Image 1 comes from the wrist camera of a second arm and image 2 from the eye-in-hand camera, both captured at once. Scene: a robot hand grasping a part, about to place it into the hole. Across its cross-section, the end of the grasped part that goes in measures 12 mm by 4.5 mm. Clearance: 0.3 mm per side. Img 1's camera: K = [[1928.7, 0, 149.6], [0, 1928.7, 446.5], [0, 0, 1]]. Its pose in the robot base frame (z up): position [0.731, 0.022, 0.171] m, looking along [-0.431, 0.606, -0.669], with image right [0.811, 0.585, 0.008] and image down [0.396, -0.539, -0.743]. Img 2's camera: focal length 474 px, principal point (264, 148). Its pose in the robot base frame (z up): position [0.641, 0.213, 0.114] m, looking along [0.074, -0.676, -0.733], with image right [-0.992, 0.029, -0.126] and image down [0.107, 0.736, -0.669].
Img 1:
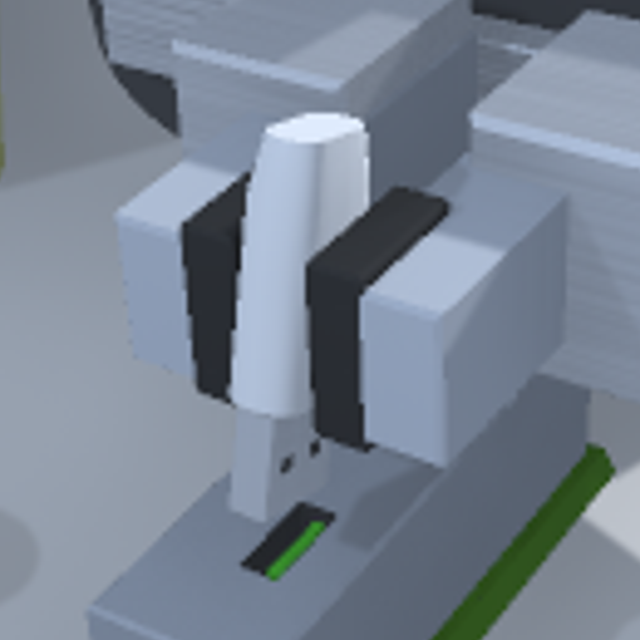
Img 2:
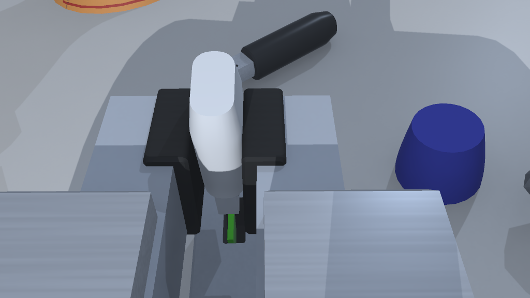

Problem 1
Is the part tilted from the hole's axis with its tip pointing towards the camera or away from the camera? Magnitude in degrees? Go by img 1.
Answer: Towards, 13°
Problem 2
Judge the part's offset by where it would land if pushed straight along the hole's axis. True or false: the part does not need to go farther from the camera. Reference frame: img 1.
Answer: False
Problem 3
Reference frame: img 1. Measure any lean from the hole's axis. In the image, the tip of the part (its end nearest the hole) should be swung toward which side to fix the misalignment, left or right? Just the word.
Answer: right
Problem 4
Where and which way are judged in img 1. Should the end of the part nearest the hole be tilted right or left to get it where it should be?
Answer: right
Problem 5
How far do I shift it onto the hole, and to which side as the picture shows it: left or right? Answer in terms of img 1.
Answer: 0.9 mm to the right
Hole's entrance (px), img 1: (289, 540)
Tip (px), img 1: (277, 498)
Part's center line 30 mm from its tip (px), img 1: (305, 225)
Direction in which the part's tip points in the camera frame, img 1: [-0.06, 0.90, 0.43]
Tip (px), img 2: (229, 188)
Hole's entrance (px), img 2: (234, 219)
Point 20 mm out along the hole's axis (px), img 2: (229, 162)
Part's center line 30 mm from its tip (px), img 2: (218, 117)
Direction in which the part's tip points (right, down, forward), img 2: [-0.01, 0.46, 0.89]
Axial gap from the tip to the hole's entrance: 8.1 mm
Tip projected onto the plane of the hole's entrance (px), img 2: (231, 210)
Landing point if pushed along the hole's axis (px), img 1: (281, 556)
